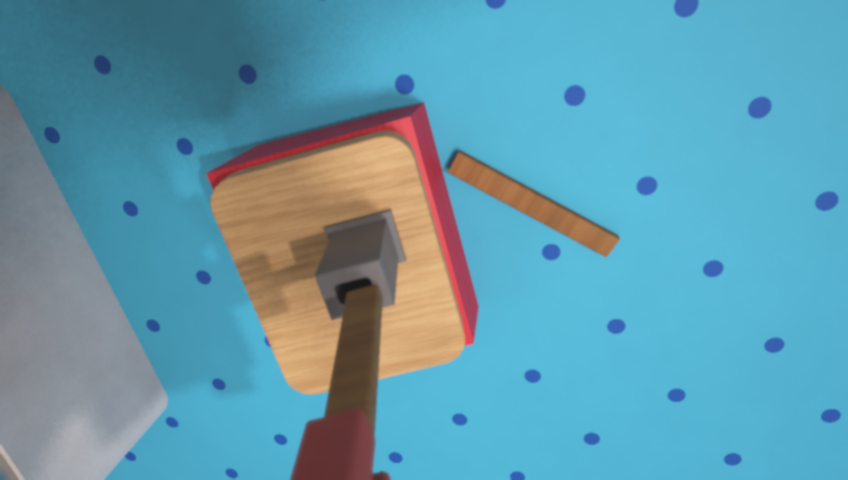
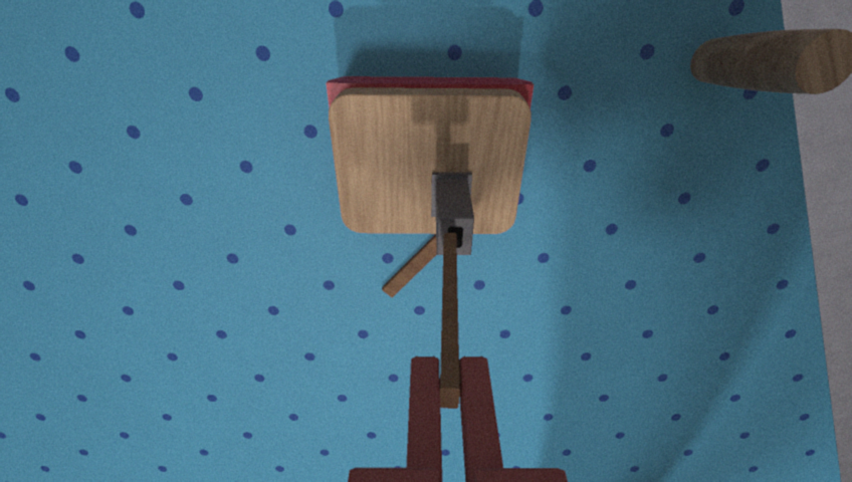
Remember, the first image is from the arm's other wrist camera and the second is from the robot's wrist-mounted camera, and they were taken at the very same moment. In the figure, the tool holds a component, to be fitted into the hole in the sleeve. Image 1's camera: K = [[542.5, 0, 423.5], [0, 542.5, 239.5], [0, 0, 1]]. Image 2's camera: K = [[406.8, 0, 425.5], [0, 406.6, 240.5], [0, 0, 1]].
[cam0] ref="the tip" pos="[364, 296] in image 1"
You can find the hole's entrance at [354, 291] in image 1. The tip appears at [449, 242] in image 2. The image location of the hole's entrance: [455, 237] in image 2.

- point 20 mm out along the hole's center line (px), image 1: [345, 329]
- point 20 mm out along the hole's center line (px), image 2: [458, 269]

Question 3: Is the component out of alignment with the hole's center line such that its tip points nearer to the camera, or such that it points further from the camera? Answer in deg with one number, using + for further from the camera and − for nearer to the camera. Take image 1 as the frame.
-2

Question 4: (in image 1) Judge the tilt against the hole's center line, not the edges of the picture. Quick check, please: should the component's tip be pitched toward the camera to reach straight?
No

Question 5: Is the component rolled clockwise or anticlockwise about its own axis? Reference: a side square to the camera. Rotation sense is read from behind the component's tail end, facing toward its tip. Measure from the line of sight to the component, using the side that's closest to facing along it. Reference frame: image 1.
anticlockwise
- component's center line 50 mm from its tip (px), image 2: [449, 342]
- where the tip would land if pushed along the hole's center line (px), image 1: [364, 295]
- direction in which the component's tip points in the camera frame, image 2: [0.05, -0.58, 0.81]
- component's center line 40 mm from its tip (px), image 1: [352, 395]

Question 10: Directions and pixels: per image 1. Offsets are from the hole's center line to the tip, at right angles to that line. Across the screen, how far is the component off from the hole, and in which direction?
2.9 mm to the right

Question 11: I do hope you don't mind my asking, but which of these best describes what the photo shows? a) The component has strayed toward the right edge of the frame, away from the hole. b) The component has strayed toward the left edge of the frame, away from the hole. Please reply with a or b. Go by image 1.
a

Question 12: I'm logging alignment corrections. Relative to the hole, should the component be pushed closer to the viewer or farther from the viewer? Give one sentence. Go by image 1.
It should be pushed closer to the viewer.
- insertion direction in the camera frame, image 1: [-0.01, -0.36, 0.93]
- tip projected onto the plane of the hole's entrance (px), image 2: [449, 241]

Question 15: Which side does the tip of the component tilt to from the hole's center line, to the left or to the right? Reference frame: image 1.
left
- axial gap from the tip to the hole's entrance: 0.3 mm

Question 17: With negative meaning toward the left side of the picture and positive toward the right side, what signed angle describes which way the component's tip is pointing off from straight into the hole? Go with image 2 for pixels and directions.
+3°

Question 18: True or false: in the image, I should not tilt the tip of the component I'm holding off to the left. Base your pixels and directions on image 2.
False

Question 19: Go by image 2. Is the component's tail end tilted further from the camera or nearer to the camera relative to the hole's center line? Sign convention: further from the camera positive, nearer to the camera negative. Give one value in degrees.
1

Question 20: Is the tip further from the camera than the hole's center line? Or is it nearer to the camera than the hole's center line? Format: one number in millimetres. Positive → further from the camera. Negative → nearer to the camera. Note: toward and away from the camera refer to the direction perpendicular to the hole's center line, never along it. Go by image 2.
1.9

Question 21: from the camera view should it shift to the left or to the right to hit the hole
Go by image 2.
to the right
